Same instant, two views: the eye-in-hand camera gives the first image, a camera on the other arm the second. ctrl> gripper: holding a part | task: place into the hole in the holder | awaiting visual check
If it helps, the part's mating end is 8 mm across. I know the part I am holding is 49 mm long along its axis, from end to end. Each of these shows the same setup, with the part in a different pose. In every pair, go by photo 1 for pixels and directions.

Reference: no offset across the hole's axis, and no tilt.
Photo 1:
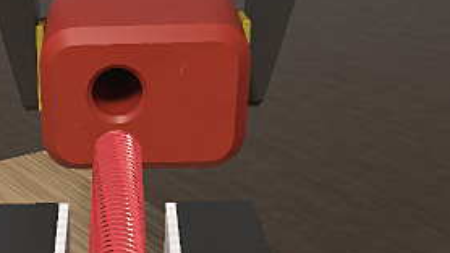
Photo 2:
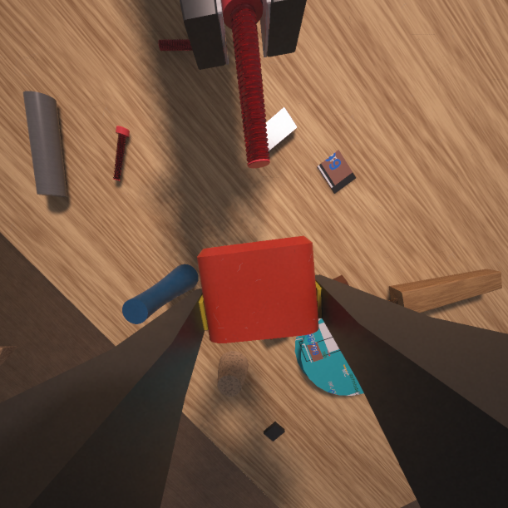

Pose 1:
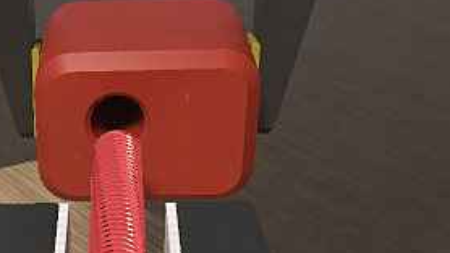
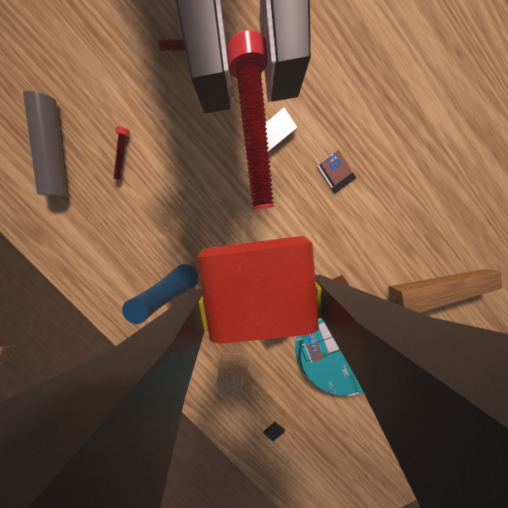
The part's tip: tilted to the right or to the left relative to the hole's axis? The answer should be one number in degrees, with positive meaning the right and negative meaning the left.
0

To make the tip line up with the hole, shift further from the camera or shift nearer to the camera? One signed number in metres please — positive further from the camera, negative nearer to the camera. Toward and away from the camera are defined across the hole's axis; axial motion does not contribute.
-0.0001
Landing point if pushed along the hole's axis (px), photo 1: (117, 124)

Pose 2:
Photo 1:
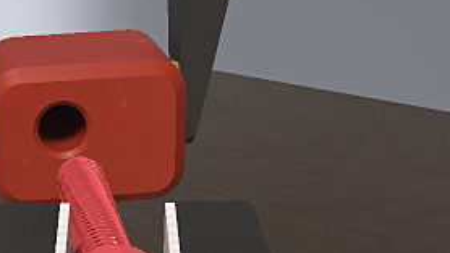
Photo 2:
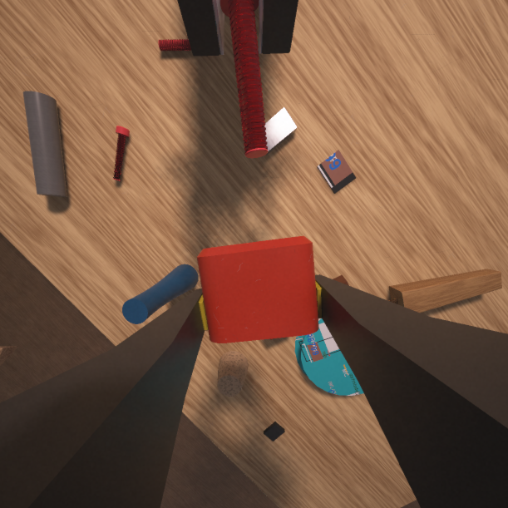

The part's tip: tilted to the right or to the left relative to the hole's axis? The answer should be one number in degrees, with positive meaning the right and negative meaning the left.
0
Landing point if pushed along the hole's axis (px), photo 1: (64, 129)

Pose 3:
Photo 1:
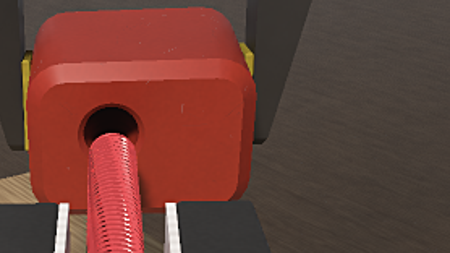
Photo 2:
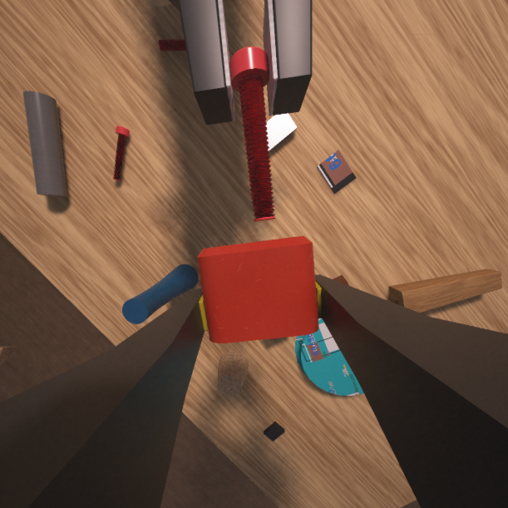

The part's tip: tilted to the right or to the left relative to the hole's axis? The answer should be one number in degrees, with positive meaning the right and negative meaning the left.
0

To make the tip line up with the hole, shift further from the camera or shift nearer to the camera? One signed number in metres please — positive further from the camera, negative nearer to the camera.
-0.0004
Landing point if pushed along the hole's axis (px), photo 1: (111, 137)
